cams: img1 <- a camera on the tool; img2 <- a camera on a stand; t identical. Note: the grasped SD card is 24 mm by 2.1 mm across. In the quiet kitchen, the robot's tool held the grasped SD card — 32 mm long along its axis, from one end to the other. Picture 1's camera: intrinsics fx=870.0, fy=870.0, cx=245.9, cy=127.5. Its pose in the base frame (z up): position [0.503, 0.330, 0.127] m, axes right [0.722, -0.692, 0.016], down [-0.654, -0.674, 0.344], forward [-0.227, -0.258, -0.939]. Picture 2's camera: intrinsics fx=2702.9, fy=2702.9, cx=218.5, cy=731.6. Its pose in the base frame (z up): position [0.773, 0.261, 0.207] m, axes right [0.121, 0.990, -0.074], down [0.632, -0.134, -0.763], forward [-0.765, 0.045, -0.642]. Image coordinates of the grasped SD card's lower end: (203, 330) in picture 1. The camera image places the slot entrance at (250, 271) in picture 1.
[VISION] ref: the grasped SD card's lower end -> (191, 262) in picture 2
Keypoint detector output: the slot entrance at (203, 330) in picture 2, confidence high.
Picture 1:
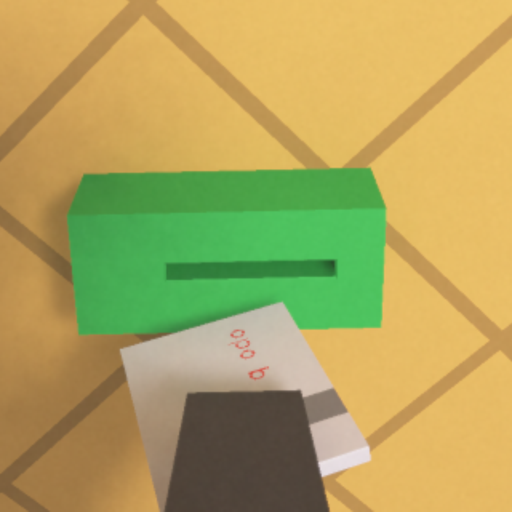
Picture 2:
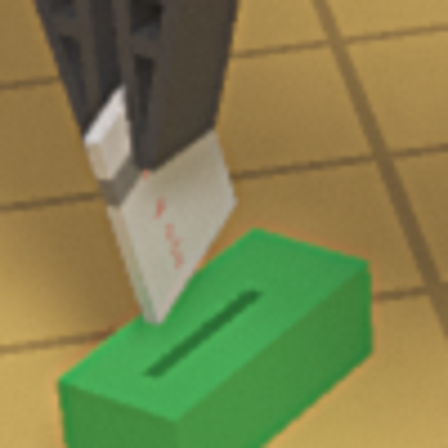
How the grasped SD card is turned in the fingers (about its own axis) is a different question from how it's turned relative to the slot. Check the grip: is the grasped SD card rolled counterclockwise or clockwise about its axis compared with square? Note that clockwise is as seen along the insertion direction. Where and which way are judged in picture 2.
counterclockwise
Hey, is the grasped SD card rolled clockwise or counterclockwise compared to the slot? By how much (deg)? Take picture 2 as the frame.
counterclockwise, 8.0 degrees
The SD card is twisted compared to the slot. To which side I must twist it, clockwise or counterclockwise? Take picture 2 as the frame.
Clockwise
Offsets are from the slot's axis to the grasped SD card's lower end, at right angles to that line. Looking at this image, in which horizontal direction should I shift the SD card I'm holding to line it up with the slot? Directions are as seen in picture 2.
To the right.
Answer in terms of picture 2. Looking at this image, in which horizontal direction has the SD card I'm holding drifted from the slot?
To the left.
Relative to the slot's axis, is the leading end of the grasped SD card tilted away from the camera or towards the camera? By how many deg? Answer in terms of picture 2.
away, 11.4 degrees
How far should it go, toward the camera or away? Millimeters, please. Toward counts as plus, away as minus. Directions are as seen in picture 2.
+9.6 mm
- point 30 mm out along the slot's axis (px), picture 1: (256, 403)
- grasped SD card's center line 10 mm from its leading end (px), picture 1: (220, 371)
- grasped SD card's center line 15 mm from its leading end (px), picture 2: (165, 179)
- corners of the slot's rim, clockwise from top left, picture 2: (140, 371), (248, 286), (265, 291), (157, 377)
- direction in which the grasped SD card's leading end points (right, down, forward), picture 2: [0.22, 0.60, 0.77]
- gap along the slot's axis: 4.9 mm
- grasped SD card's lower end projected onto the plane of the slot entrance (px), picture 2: (194, 294)
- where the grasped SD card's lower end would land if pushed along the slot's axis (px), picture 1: (204, 311)
